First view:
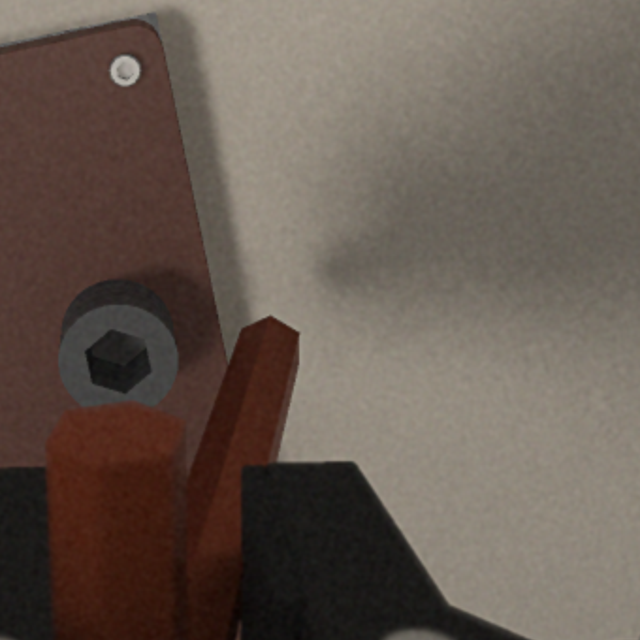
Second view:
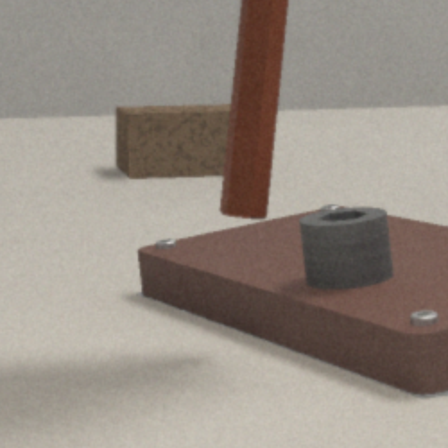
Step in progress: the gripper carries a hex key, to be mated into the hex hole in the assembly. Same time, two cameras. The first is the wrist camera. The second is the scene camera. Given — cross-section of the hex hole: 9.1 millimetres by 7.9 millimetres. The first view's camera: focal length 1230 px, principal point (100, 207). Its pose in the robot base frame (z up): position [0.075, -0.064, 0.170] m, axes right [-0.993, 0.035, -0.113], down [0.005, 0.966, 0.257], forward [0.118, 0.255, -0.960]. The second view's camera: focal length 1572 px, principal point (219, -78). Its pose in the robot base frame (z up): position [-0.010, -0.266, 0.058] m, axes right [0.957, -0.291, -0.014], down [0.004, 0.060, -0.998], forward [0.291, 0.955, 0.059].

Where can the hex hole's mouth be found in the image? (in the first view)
(118, 361)

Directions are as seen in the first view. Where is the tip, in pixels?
(270, 344)

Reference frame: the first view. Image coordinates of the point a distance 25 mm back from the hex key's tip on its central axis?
(244, 434)

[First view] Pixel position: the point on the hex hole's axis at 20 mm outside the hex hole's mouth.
(120, 424)

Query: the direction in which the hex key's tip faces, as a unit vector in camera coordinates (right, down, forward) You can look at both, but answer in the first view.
[0.24, -0.28, 0.93]

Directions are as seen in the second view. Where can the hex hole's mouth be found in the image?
(342, 216)

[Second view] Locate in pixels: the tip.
(242, 217)

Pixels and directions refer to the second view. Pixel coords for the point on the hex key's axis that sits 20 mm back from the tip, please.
(254, 100)

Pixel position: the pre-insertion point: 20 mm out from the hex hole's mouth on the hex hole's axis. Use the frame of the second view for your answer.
(330, 103)

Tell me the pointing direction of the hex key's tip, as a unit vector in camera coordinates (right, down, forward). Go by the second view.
[-0.10, 0.99, -0.12]

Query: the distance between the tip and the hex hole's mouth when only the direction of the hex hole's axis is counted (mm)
3.3

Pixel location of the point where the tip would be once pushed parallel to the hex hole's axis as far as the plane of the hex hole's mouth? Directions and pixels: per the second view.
(245, 236)

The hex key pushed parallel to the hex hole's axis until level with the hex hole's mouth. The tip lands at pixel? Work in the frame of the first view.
(267, 335)

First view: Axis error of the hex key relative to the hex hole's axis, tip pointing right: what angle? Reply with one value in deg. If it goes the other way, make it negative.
14

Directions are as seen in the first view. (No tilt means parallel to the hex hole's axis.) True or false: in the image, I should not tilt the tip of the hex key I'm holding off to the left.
False

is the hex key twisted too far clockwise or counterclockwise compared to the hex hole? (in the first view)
clockwise

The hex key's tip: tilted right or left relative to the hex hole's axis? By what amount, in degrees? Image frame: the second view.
12° left

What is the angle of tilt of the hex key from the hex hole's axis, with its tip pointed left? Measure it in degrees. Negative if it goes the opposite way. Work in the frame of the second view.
12
